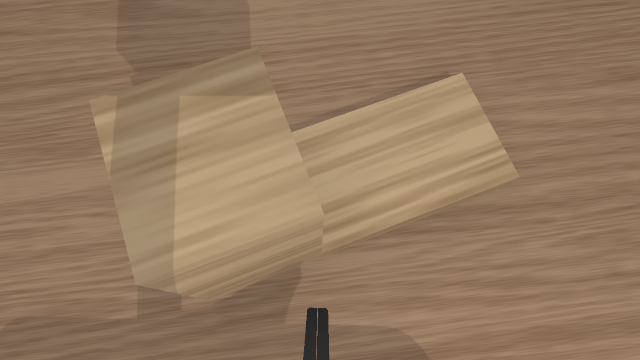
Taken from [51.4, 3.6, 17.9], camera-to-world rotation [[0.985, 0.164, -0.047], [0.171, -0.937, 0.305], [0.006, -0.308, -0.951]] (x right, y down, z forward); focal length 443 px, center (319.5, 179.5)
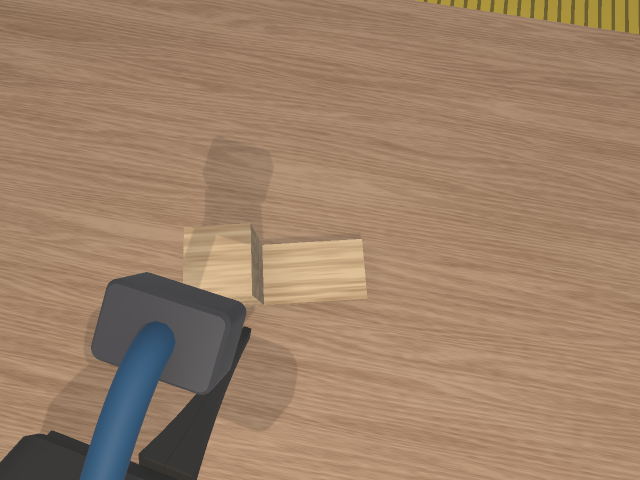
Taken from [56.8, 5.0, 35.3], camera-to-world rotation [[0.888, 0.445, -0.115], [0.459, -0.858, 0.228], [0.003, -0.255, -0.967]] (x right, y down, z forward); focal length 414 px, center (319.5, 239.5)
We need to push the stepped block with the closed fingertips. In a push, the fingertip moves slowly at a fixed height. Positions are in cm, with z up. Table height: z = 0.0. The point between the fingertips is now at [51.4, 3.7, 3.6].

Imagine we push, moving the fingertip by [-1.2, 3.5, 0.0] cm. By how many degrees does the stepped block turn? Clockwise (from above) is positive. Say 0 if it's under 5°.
-11
